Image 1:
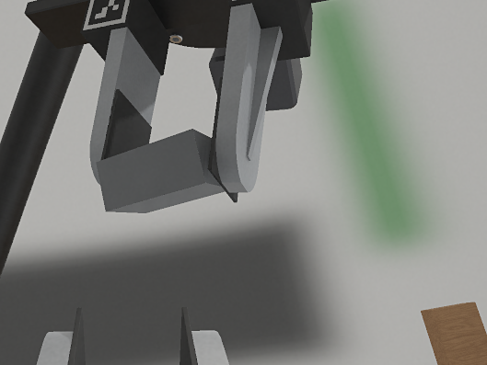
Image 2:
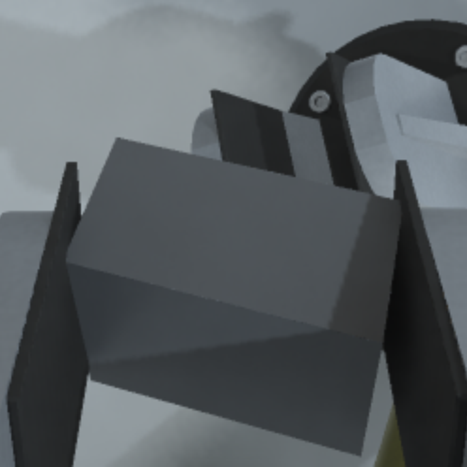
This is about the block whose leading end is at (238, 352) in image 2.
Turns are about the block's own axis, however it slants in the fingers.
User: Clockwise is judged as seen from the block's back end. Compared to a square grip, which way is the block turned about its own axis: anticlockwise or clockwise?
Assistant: clockwise
